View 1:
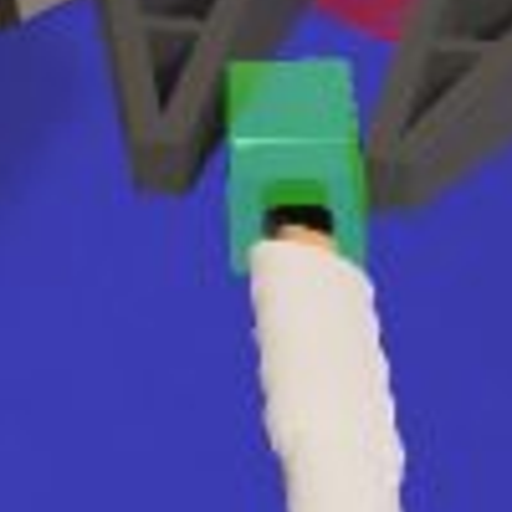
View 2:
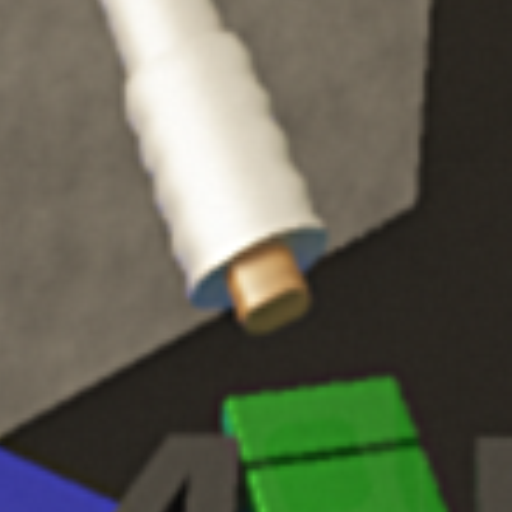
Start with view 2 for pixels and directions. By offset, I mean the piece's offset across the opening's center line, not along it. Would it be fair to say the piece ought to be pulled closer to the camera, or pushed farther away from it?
pushed

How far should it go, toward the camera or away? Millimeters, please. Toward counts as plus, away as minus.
-3 mm

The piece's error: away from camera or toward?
Toward the camera.
